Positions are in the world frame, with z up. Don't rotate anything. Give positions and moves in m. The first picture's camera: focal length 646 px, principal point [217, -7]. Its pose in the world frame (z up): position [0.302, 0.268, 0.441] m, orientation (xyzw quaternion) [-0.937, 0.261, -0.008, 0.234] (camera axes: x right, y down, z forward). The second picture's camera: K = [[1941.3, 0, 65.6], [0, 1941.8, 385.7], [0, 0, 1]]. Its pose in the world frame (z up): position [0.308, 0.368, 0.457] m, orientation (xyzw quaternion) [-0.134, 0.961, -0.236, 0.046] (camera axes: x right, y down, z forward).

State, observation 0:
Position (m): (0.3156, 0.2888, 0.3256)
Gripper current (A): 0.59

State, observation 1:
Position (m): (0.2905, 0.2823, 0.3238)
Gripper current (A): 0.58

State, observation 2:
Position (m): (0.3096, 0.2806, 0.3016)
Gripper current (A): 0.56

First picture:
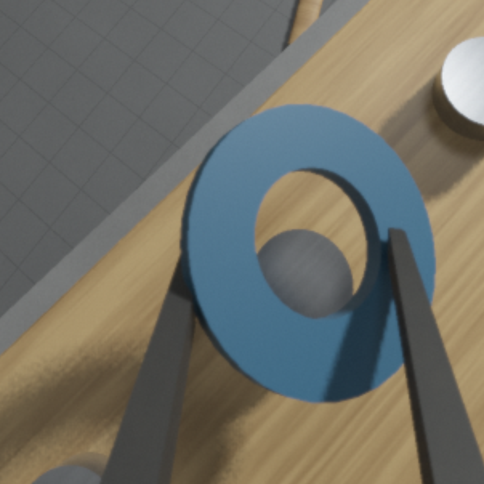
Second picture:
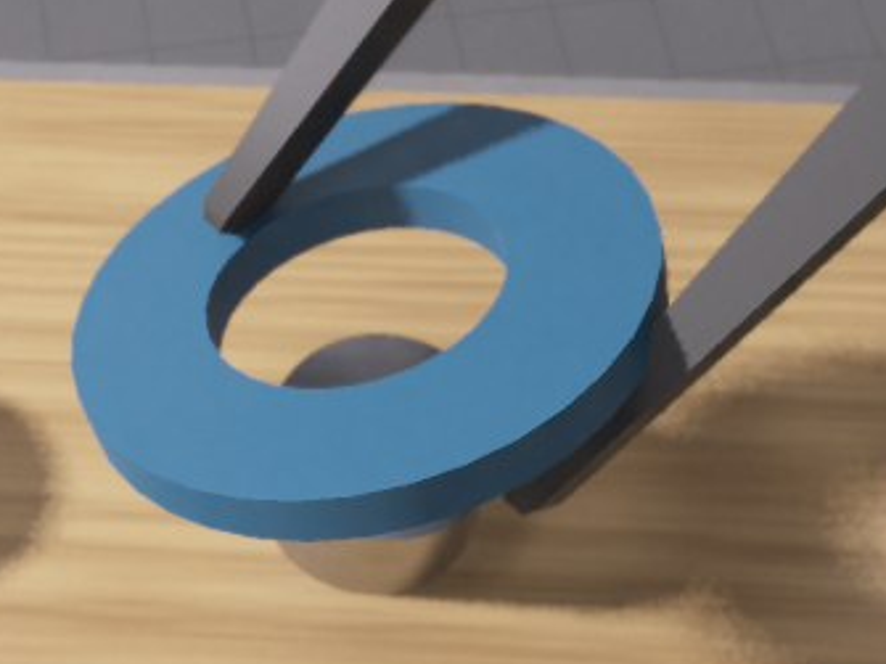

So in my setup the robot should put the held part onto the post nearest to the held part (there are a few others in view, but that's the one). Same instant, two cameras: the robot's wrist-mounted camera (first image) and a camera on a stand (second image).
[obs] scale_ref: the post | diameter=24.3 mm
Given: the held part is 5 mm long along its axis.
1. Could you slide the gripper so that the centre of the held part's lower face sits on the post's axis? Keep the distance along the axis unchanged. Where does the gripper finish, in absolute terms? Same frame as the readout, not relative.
(0.3053, 0.2757, 0.3016)
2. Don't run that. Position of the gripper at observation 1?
(0.2905, 0.2823, 0.3238)
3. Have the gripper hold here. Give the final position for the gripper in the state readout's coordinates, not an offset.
(0.3096, 0.2806, 0.3016)
